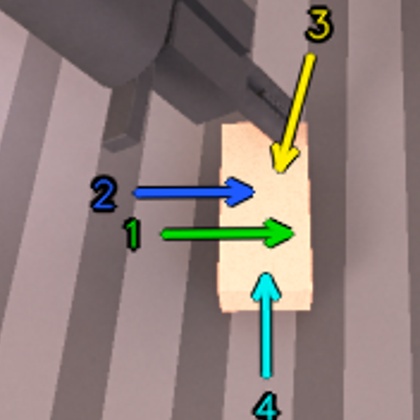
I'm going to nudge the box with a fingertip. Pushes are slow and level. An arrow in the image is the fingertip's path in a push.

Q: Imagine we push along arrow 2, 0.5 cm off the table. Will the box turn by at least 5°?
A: Yes.
